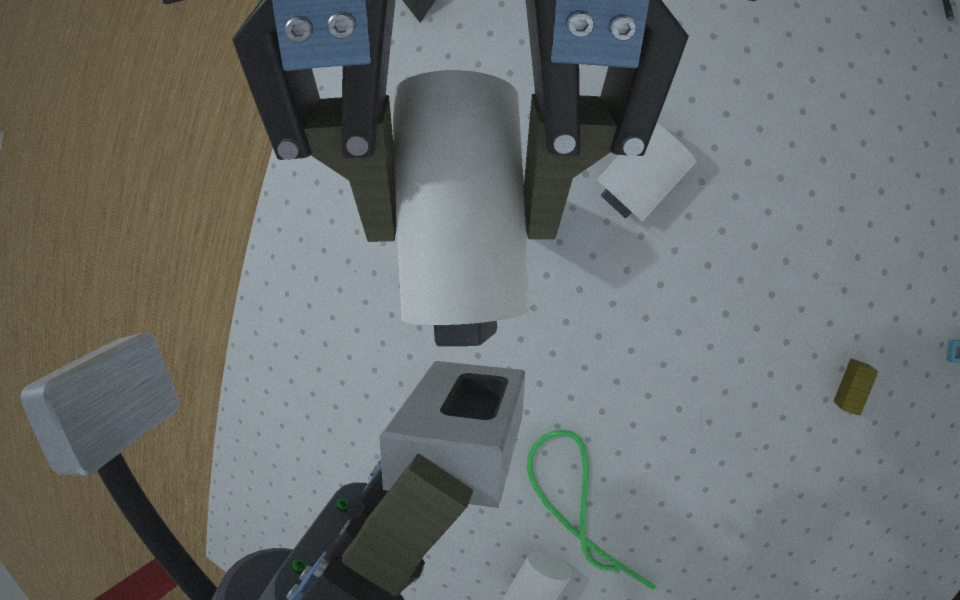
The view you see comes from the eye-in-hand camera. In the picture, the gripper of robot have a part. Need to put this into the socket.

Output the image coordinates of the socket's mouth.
(476, 394)

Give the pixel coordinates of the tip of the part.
(468, 338)

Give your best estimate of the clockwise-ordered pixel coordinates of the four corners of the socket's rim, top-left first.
(463, 373), (505, 378), (491, 418), (442, 412)

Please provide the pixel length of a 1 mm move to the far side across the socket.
1.7

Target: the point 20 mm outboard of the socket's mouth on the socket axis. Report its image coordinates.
(478, 321)

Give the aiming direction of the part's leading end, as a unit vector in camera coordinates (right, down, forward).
[0.05, 1.00, 0.08]

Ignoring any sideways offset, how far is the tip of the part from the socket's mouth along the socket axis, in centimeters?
1.40 cm

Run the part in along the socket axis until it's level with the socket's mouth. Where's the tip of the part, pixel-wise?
(467, 388)

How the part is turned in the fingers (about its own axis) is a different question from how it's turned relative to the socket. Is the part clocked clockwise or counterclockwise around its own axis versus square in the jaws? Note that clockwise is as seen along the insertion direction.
Clockwise

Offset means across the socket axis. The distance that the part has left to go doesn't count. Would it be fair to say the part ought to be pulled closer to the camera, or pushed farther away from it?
pulled

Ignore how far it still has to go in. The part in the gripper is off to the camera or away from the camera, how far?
Away from the camera, 3.7 mm.

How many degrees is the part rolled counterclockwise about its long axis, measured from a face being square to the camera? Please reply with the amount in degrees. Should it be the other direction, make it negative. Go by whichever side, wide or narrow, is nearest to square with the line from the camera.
-14

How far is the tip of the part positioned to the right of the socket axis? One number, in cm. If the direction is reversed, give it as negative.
-0.25

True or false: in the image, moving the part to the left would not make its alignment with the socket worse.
False

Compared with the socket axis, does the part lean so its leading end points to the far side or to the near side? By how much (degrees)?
Near side, 11°

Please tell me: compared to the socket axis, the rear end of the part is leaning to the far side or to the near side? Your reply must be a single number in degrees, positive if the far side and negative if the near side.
+11
